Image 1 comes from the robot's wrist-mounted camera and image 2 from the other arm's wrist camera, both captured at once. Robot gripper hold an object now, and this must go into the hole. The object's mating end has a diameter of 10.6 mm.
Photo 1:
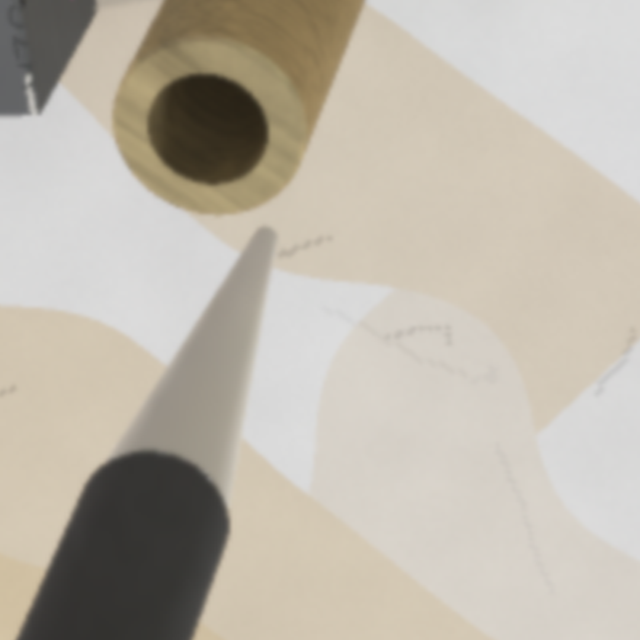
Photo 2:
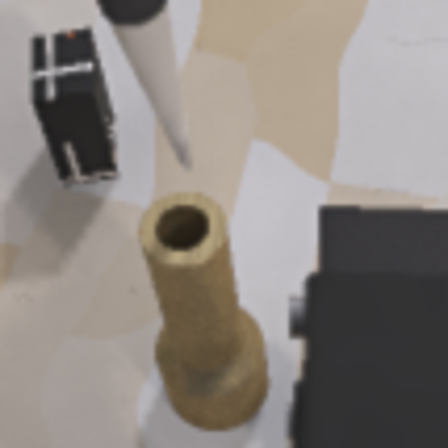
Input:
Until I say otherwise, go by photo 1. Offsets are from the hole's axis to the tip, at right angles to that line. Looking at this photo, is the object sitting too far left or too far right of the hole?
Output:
It's sitting too far right.
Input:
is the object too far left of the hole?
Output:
no
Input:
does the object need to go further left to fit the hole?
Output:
yes
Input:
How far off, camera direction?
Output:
2 mm too far from the camera.
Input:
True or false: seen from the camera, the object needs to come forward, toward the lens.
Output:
True
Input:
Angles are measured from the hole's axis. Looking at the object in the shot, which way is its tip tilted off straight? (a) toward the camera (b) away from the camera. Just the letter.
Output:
b
